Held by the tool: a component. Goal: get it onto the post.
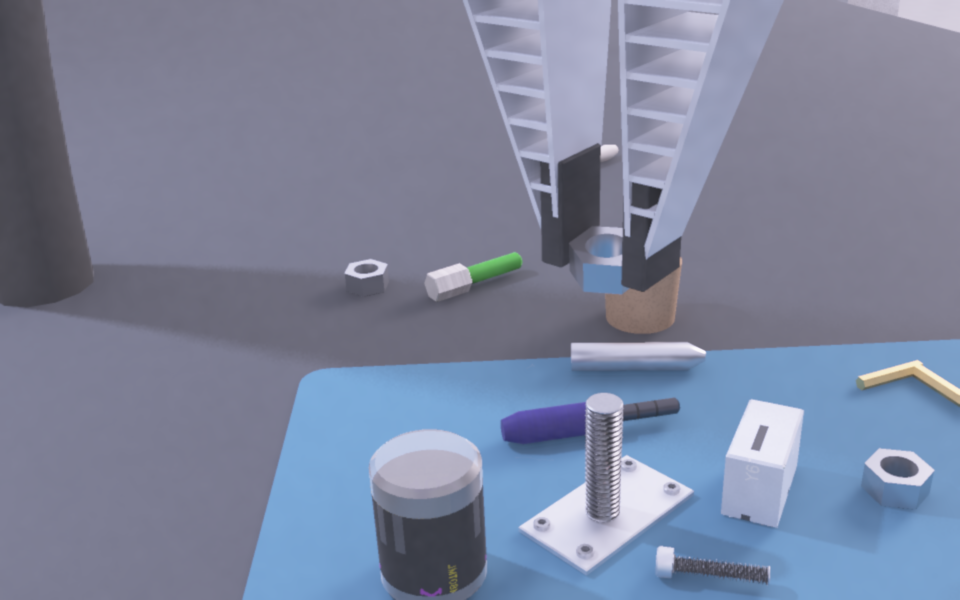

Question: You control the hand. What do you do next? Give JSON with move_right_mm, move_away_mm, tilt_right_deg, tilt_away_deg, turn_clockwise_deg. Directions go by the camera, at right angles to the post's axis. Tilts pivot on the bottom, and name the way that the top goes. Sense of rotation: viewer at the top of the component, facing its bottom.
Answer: {"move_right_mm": 0.0, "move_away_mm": 0.9, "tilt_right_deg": 1, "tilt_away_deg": 10, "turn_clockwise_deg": 0}
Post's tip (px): (604, 402)
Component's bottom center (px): (606, 274)
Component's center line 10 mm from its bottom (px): (606, 246)
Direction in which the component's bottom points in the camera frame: [0.07, 0.79, 0.61]
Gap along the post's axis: 45.4 mm
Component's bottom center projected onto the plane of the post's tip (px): (604, 403)
